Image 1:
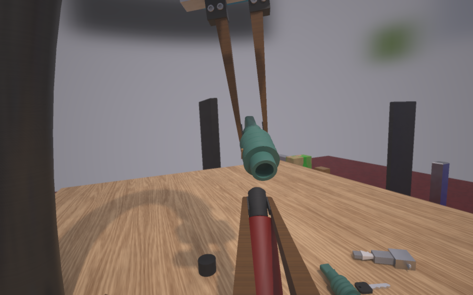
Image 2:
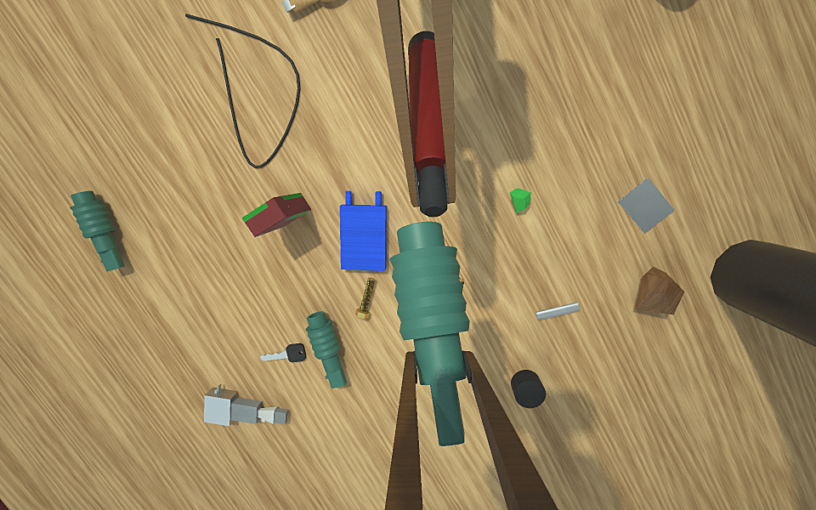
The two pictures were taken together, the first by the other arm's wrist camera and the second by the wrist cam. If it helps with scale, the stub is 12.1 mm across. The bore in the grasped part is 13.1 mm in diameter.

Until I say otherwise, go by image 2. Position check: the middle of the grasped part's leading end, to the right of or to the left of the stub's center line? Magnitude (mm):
6.4 mm left

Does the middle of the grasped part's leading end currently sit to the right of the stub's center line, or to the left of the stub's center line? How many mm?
6.4 mm left

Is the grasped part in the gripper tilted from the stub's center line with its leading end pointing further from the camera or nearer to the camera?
Nearer

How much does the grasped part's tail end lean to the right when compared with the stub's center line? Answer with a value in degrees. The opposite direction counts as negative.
7

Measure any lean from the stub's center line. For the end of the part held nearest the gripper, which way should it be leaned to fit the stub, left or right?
left

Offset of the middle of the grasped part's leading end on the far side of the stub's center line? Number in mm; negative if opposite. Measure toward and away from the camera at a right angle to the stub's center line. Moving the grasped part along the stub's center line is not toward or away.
-5.5
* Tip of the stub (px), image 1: x=256, y=190
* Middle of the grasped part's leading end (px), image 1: x=264, y=170
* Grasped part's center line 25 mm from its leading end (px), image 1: x=258, y=152
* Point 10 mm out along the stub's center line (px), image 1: x=255, y=177
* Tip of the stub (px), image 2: x=433, y=212
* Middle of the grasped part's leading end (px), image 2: x=419, y=228
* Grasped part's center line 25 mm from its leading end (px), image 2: x=428, y=289
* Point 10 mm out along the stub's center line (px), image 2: x=434, y=231
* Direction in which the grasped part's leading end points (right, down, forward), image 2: [-0.14, -0.97, 0.20]
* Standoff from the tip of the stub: 11.7 mm
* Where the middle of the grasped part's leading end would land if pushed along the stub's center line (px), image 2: x=418, y=205
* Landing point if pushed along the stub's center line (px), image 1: x=265, y=185

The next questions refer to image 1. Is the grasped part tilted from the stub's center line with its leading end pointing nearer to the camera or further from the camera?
Nearer

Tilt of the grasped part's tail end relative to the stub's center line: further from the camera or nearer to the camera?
Further

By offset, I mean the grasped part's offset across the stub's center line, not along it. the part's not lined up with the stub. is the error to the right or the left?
to the right

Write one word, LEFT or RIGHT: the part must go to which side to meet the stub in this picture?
LEFT

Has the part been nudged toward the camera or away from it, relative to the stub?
Toward it
